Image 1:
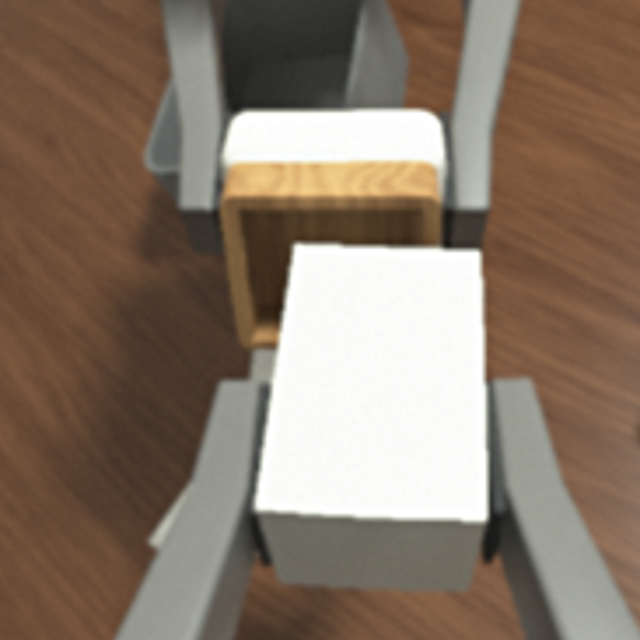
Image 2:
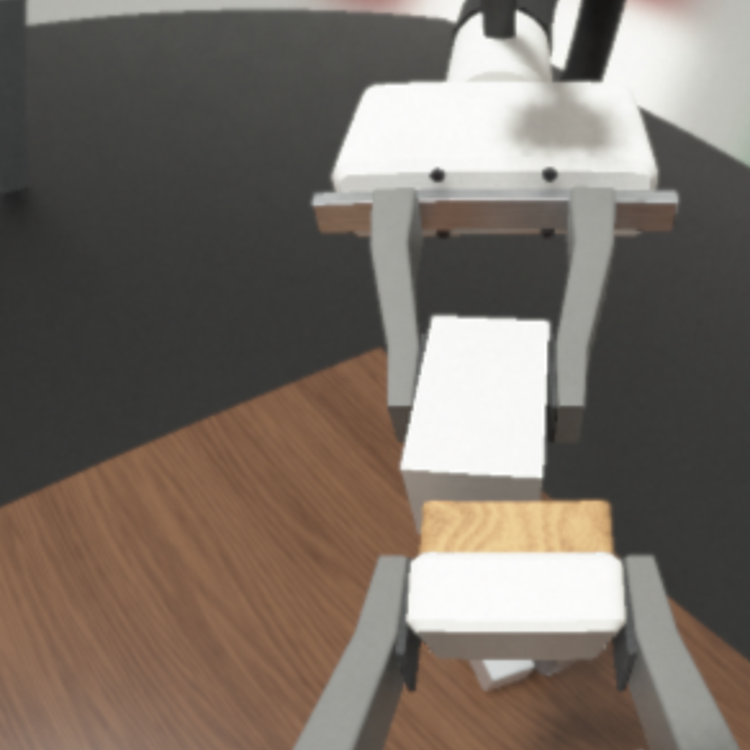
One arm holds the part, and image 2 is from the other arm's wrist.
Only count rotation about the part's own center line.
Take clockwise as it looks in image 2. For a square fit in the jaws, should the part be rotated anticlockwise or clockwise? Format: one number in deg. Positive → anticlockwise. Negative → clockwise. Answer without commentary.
0
